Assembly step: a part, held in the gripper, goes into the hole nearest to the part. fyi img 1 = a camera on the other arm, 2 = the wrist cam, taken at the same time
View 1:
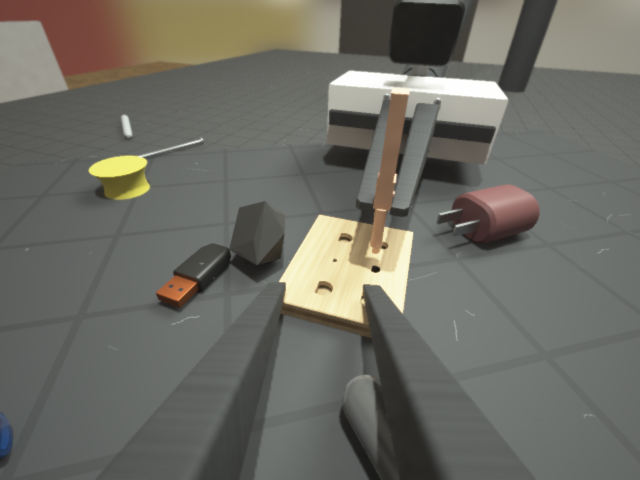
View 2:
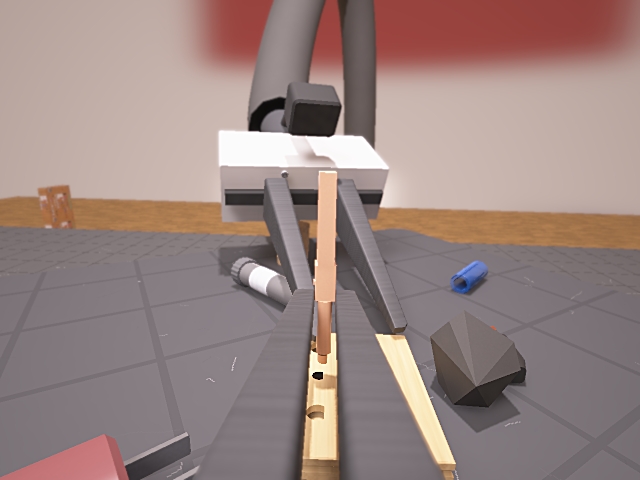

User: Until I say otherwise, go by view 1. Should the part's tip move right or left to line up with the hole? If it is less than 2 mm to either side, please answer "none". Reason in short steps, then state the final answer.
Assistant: Lower end at (374, 251), hole at (375, 269)
Gap along the axis ≈ 8.3 mm
Pushed straight in, it lands at (372, 264)
Its miss has a component of 3.0 px left
Scale that way ≈ 2.14 px/mm
Offset = 3.0 / 2.14 = 1.4 mm
Answer: none
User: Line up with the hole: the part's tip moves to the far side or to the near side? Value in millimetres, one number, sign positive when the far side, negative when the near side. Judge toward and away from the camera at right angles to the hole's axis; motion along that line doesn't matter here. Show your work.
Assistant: View 1: lower end at (374, 251), hole at (375, 269)
View 2: lower end at (323, 360), hole at (318, 375)
Let g be the gap along the axis, d the offset away from view 1's camera, and s the offset to the right in view 1
s ≈ -1.4 mm
In view 1 it looks 8.2 mm out along the axis: 0.76 g + 0.65 d = 8.2
In view 2 it looks 5.1 mm out along the axis: 0.82 g - 0.58 d - 0.03 s = 5.1
Solving: g = 8.3 mm, d = 3.0 mm
Answer: -3.0
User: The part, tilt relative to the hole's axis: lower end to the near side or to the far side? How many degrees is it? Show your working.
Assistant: If it were straight, the part would be seen about 53° from end-on
It's seen about 50° from end-on
Its tail end leans 53 - 50 = 3° to the near side, so its lower end points to the far side
Answer: 3° to the far side
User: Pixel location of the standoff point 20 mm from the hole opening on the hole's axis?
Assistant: (380, 234)
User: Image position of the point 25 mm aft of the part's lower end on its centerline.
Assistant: (382, 205)
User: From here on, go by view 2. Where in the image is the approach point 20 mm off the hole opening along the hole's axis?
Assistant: (319, 328)
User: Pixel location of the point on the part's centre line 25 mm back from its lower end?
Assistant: (324, 297)
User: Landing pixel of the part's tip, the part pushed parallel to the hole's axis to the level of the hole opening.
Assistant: (322, 380)
